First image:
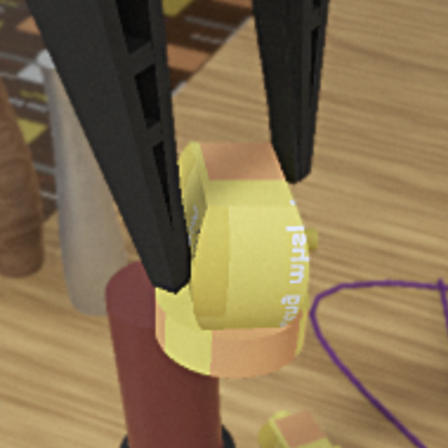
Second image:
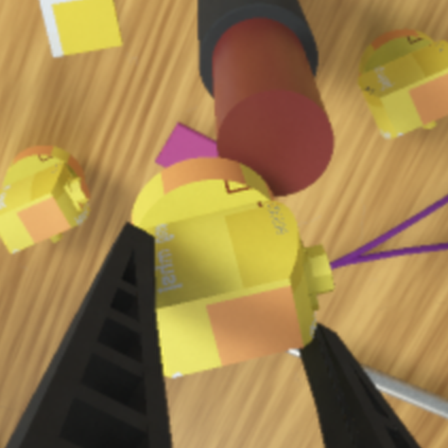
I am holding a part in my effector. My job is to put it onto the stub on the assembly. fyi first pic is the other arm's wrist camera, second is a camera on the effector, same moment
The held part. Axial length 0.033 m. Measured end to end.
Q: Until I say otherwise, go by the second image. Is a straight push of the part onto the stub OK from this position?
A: Not yet. Swing the part's back end 6° left and 5° toward the camera, pivoting on its leading end. Shift the part 15 mm right and 14 mm toward the camera. Then guide it straight on.
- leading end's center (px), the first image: (230, 331)
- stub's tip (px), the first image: (159, 291)
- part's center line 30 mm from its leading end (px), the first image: (239, 189)
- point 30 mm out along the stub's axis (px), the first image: (145, 161)
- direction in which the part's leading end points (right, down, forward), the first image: [-0.10, 0.74, 0.66]
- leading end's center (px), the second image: (204, 220)
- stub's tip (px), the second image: (275, 144)
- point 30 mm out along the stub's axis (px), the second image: (290, 218)
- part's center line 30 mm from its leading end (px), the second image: (226, 317)
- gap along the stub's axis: 2 mm
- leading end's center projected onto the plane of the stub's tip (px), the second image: (204, 216)
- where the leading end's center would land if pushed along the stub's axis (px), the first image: (230, 339)
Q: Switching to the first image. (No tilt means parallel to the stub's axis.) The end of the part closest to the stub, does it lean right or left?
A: It leans left.
